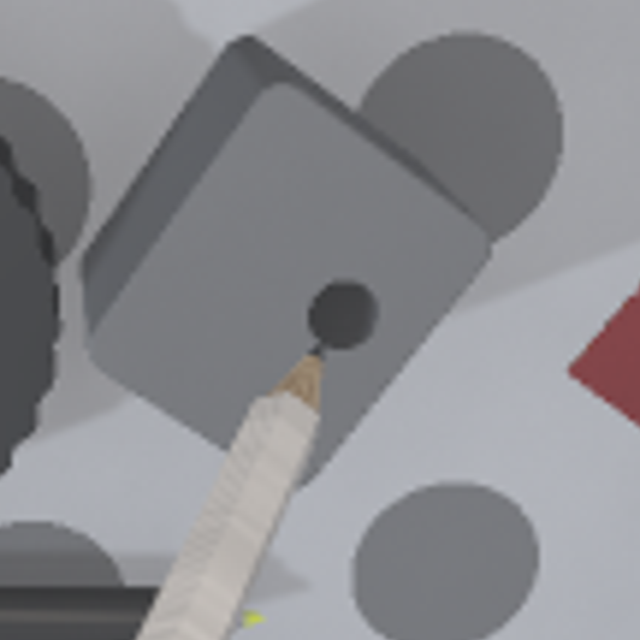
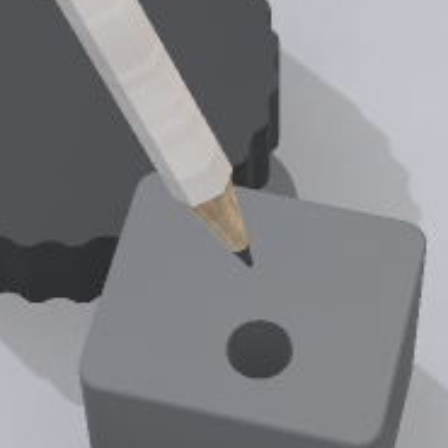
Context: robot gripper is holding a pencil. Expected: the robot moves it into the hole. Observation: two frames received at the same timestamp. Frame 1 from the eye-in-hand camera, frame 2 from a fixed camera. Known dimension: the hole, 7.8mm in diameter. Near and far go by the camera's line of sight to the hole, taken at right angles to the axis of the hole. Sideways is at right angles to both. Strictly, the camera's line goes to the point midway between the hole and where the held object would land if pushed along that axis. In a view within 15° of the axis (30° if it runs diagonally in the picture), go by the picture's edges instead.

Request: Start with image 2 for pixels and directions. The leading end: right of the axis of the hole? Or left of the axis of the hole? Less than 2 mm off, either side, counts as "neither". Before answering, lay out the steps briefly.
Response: Leading end at x=250, y=264, hole at x=259, y=349
Gap along the axis ≈ 12.0 mm
Pushed straight in, it lands at x=251, y=316
Its miss has a component of 8.1 px left
Scale that way ≈ 8.49 px/mm
Offset = 8.1 / 8.49 = 1.0 mm
Final answer: neither
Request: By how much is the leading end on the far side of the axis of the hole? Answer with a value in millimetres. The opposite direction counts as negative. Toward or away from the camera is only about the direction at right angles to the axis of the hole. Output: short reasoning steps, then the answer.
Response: Image 2: leading end at x=250, y=264, hole at x=259, y=349
Image 1: leading end at x=320, y=345, hole at x=343, y=315
Let g be the gap along the axis, d the offset away from image 2's camera, and s the offset to the right in image 2
s ≈ -1.0 mm
In image 2 it looks 9.6 mm out along the axis: 0.47 g + 0.88 d = 9.6
In image 1 it looks 1.4 mm out along the axis: 0.35 g - 0.74 d - 0.58 s = 1.4
Solving: g = 11.9 mm, d = 4.5 mm
Final answer: 4.5
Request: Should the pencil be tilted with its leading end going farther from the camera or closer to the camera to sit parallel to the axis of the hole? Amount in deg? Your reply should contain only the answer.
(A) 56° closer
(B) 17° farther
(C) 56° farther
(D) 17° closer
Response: B
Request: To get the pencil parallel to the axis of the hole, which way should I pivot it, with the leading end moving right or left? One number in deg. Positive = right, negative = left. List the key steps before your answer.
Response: Leading end at x=250, y=264
30 mm back along its center line: x=139, y=74
If it were straight, that would be at x=248, y=117
The difference has a component of 110.3 px left
At about 9.6 px/mm, that's 110.3 / 9.6 = 11.5 mm
Its back end leans asin(11.5 / 30) = 23° that way, so its leading end points right
Final answer: -23
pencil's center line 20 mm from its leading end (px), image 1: x=266, y=463
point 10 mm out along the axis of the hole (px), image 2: x=259, y=307
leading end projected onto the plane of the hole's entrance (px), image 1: x=302, y=310
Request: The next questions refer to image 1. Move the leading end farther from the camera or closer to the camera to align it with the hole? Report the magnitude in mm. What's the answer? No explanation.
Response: 2.8 mm farther
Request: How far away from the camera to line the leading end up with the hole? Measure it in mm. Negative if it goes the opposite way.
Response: 2.8
